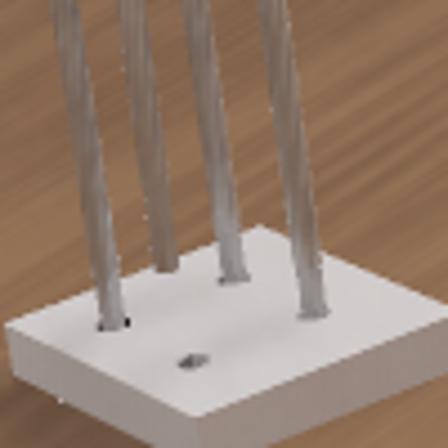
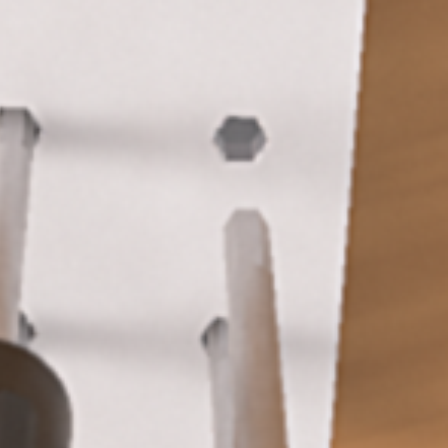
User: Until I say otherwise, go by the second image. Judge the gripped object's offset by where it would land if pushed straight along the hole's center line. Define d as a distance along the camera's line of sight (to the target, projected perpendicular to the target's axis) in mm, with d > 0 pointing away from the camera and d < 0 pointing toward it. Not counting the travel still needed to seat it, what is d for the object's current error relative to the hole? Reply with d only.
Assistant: 2
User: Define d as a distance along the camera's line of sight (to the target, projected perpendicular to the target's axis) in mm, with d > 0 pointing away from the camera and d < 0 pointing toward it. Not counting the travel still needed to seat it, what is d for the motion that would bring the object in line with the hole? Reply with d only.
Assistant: -2
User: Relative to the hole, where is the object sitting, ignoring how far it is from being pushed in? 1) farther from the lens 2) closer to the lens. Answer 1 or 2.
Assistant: 1
